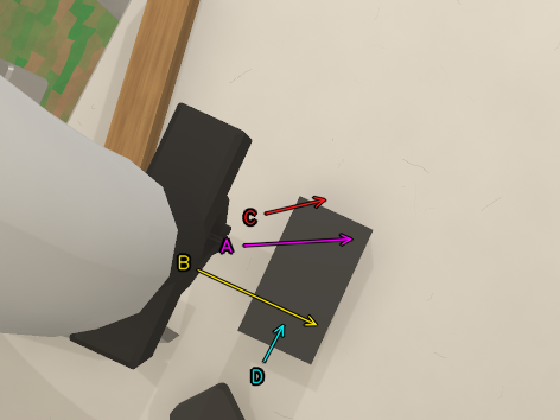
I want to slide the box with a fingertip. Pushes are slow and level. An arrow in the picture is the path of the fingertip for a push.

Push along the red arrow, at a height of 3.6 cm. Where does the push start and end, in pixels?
From (266, 213) to (324, 200)

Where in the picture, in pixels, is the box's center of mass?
(307, 276)

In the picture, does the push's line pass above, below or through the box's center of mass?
Above it

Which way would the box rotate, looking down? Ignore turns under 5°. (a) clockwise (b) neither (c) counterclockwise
a
